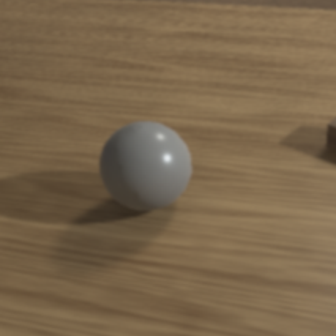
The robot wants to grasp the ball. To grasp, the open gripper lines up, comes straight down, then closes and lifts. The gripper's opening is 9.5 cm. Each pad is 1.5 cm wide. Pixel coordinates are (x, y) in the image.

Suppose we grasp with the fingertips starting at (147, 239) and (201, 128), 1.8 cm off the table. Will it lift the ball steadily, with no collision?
Yes
